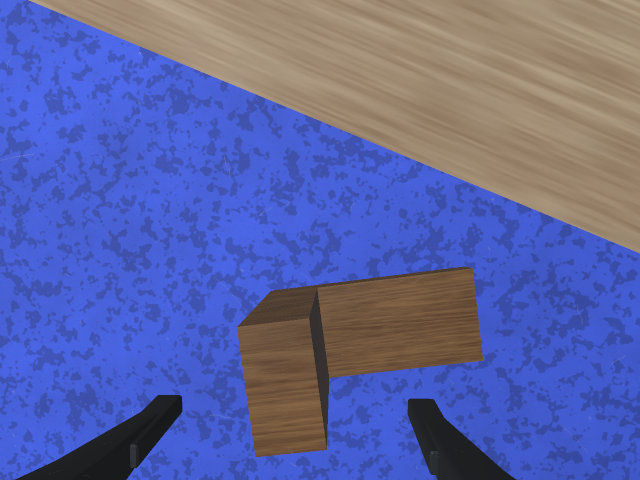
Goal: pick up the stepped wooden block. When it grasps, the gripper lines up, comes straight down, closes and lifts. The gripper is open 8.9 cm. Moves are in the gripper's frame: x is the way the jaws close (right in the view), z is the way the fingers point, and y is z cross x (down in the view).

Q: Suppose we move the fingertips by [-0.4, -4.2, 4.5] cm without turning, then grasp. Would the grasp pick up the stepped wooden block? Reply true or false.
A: false

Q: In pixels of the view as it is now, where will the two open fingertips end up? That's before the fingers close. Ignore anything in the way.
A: [210, 281] and [382, 281]

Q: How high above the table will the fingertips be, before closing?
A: 2.5 cm
